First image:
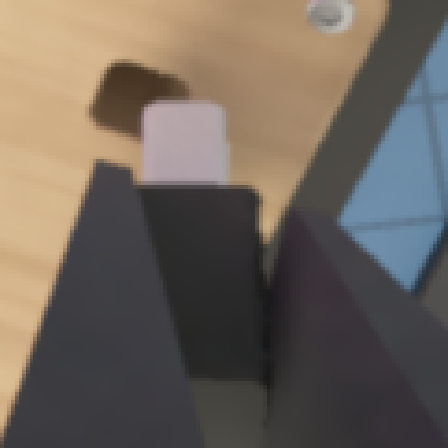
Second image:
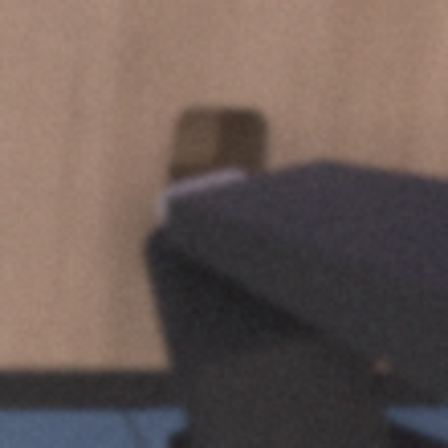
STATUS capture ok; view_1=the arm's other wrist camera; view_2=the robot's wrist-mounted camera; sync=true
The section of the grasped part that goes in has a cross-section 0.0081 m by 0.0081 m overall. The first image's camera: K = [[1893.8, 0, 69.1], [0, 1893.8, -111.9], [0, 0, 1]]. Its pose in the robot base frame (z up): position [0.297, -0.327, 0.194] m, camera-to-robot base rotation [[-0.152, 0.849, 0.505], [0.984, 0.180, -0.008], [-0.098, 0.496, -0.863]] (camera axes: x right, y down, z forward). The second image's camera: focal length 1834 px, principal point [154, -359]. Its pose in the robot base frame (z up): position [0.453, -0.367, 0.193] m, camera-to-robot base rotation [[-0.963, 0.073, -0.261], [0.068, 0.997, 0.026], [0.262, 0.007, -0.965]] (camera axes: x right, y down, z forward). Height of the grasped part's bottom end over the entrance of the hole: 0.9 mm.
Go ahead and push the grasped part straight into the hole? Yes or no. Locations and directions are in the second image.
No. Tilt the grasped part's tail end 7° right and 5° up in the image, pivoting on its tip. Twist it 20° clockwise, as seen from its tail end. Move the grasped part 1.2 mm right and 5.0 mm up in the image. Then push it straight in.
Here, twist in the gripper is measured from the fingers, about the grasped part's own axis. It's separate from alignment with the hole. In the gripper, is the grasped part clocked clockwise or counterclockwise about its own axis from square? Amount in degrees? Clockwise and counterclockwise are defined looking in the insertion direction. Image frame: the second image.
counterclockwise, 13°
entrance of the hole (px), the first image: [138, 103]
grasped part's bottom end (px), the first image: [183, 129]
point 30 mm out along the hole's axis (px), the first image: [115, 311]
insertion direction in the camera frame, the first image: [0.10, -0.50, 0.86]
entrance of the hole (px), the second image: [219, 158]
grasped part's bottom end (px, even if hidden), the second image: [209, 220]
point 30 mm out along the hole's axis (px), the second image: [345, 277]
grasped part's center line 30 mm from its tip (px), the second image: [280, 397]
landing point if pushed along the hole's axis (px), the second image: [206, 217]
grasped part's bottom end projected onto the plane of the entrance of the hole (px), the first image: [184, 124]
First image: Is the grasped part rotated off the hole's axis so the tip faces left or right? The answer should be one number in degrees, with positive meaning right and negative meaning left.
-4
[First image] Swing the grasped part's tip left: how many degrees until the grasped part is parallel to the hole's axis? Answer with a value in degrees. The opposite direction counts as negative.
-4
